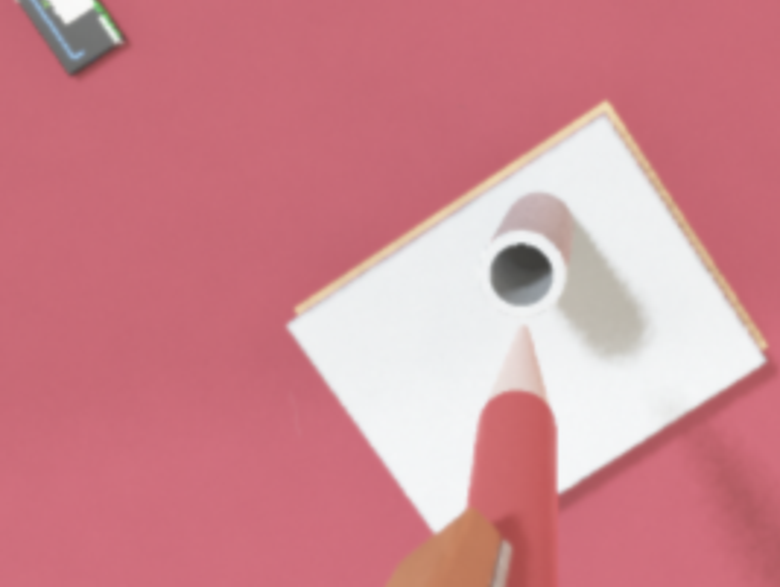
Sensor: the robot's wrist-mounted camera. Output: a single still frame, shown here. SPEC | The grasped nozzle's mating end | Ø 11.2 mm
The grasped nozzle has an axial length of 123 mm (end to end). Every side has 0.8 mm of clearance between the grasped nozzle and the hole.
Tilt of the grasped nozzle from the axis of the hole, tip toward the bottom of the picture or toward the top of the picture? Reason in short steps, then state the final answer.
Tip at (523, 330)
50 mm back along its center line: (516, 436)
If it were straight, that would be at (503, 397)
The difference has a component of 39.5 px toward the bottom of the picture
At about 6.72 px/mm, that's 39.5 / 6.72 = 5.9 mm
Its tail end leans asin(5.9 / 50) = 7° that way, so its tip points toward the top of the picture
Answer: up
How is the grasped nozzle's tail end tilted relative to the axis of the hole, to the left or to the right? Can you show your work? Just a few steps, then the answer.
Tip at (523, 330)
50 mm back along its center line: (516, 436)
If it were straight, that would be at (503, 397)
The difference has a component of 12.0 px to the right
At about 6.93 px/mm, that's 12.0 / 6.93 = 1.7 mm
Its tail end leans asin(1.7 / 50) = 2° that way, so its tip points to the left
Answer: right
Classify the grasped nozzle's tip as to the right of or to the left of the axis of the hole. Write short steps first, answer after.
Tip at (523, 330), hole at (521, 275)
Gap along the axis ≈ 33.9 mm
Pushed straight in, it lands at (533, 297)
Its miss has a component of 11.9 px to the right
Scale that way ≈ 5.1 px/mm
Offset = 11.9 / 5.1 = 2.3 mm
Answer: right
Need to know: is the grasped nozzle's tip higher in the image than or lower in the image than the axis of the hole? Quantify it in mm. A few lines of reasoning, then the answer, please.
Tip at (523, 330), hole at (521, 275)
Gap along the axis ≈ 33.9 mm
Pushed straight in, it lands at (533, 297)
Its miss has a component of 22.1 px toward the bottom of the picture
Scale that way ≈ 5.03 px/mm
Offset = 22.1 / 5.03 = 4.4 mm
Answer: 4.4 mm lower
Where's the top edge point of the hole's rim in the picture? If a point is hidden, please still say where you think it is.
(521, 242)
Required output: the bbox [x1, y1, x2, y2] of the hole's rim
[488, 242, 553, 306]
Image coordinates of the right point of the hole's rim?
(553, 275)
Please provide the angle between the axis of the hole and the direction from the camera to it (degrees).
10
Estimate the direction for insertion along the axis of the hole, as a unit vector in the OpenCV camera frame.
[-0.01, -0.19, 0.98]
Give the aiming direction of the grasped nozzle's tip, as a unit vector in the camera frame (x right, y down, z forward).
[-0.04, -0.31, 0.95]
